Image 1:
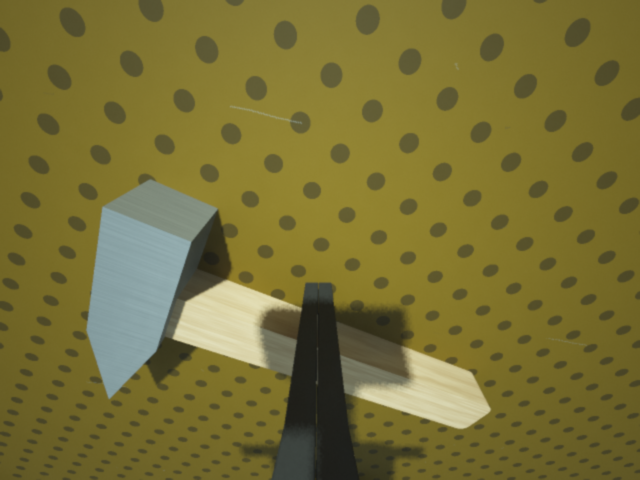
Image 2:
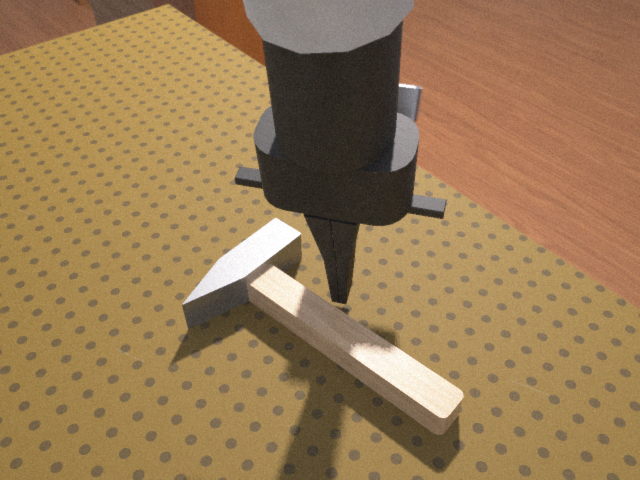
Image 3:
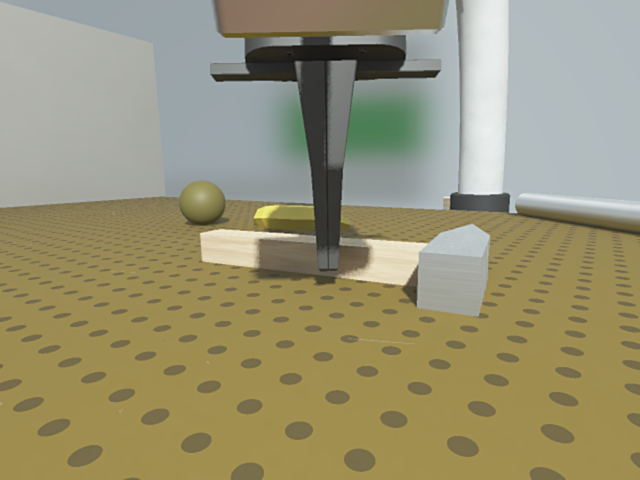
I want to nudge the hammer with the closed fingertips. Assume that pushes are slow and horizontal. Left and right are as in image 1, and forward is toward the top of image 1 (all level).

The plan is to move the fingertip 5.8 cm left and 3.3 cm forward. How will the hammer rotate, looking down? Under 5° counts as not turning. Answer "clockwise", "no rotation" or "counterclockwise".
counterclockwise
